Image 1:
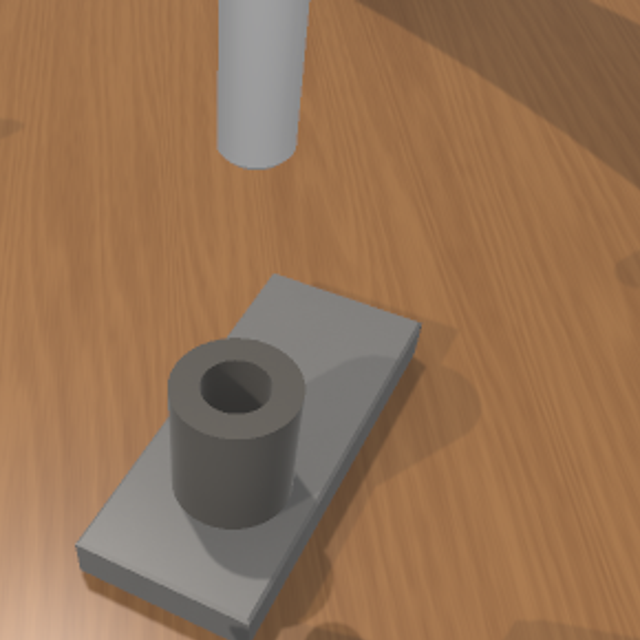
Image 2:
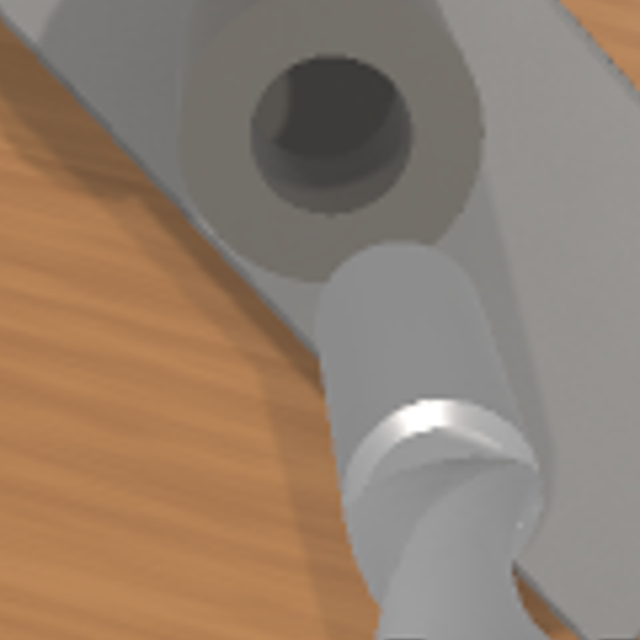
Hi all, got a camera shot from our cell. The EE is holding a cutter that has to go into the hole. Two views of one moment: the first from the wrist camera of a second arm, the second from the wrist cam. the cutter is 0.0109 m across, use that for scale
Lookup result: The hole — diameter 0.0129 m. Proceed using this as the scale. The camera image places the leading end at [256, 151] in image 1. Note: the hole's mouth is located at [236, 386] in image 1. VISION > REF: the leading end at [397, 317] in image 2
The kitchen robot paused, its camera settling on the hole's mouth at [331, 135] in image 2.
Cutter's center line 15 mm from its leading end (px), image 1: [261, 42]
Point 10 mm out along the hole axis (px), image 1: [238, 344]
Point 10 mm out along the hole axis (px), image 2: [338, 164]
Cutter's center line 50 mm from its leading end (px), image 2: [468, 597]
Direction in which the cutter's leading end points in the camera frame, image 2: [-0.11, -0.24, 0.97]
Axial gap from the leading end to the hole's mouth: 43.8 mm
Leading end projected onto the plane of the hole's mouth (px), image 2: [358, 165]
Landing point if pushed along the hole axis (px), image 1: [244, 374]
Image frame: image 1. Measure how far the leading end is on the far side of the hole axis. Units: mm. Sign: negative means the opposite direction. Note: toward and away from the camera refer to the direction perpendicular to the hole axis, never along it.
2.9
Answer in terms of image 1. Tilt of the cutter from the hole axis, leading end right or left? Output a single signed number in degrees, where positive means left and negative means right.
0.0
